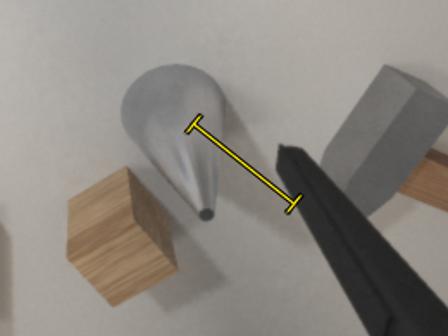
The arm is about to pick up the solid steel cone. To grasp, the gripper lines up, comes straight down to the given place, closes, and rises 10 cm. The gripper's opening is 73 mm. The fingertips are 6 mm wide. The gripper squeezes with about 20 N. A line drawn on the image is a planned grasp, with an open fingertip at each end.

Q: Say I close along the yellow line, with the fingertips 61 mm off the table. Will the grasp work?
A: No
